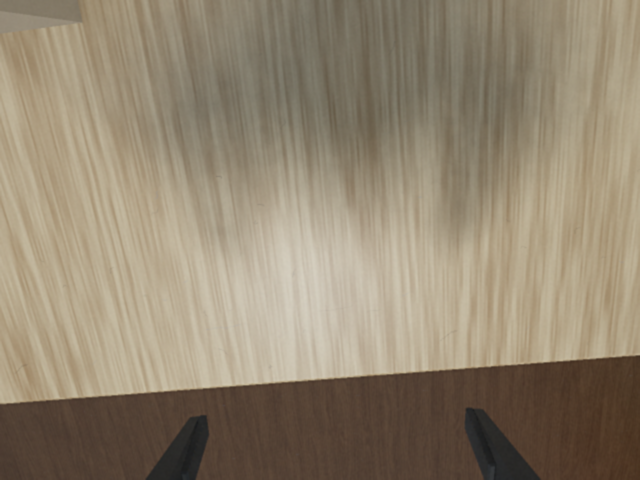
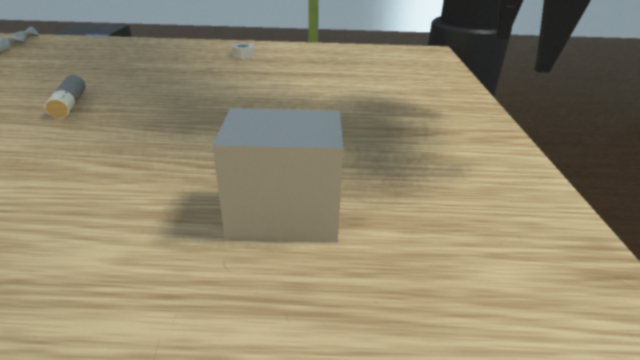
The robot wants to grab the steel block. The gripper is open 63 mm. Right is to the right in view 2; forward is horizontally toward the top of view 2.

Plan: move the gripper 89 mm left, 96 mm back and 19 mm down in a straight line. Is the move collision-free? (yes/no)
yes
